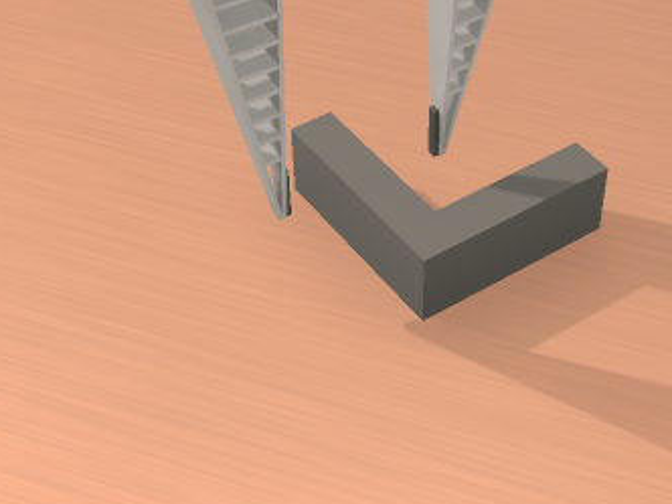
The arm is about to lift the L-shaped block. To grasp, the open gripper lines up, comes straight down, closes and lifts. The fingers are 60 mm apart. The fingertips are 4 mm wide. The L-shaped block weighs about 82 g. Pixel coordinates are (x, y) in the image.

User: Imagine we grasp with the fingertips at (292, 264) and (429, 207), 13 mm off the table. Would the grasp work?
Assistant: Yes.
